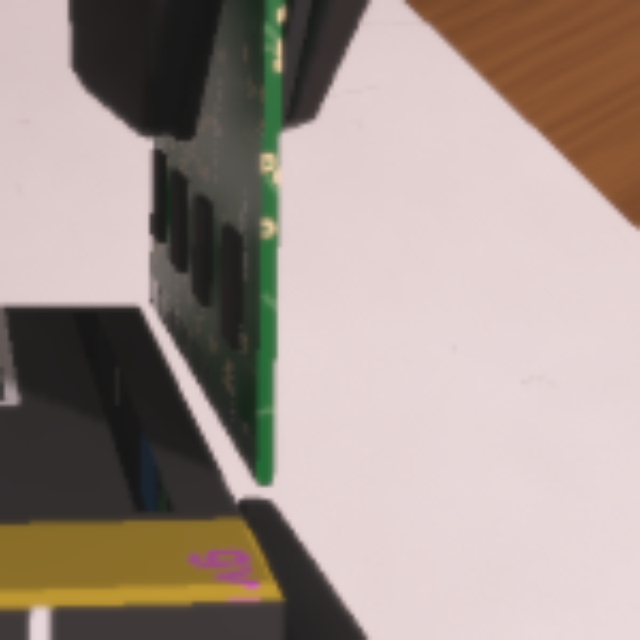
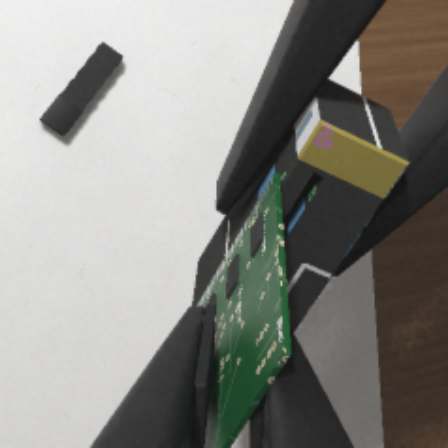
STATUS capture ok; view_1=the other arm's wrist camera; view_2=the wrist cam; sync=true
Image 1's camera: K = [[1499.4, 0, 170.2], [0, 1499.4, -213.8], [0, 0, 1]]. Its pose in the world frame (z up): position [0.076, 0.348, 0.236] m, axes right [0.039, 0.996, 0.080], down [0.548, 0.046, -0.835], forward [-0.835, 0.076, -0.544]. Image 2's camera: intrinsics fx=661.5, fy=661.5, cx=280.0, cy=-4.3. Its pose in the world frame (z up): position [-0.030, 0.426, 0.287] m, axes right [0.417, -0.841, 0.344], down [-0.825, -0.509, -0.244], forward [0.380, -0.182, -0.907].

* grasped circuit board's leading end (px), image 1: (200, 378)
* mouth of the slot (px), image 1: (113, 392)
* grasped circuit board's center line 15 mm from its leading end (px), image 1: (203, 238)
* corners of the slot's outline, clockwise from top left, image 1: (71, 311), (98, 311), (174, 511), (135, 512)
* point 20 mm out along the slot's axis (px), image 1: (121, 200)
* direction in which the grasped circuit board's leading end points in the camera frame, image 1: [-0.02, 1.00, -0.07]
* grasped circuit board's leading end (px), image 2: (229, 254)
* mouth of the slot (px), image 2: (266, 258)
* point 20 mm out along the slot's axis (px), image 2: (266, 311)
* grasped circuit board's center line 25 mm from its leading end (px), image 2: (225, 323)
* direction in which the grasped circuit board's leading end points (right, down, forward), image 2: [-0.04, -0.31, 0.95]
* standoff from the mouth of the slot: 0 mm
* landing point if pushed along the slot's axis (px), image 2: (229, 254)
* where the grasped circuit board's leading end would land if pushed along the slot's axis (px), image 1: (200, 380)
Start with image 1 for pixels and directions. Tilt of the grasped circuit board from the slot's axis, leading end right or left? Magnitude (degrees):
1° right
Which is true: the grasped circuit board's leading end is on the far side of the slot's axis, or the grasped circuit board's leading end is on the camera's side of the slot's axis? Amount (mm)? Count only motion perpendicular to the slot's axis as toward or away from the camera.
5 mm to the far side
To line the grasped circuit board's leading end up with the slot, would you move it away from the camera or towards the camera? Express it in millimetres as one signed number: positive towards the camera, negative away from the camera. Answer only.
5
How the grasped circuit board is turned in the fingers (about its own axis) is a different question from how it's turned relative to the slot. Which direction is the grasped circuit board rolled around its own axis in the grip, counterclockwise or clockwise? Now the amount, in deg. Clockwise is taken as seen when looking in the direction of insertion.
24° clockwise
